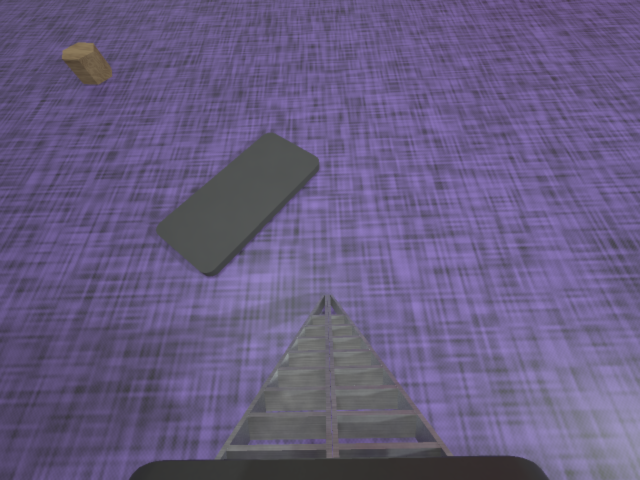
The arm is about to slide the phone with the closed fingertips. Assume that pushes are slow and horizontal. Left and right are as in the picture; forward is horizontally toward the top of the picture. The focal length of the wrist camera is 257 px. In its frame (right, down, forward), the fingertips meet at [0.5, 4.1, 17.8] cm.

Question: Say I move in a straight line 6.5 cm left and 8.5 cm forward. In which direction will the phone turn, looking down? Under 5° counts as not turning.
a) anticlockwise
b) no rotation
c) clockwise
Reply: b

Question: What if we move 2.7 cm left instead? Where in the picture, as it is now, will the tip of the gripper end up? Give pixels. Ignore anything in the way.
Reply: [289, 300]
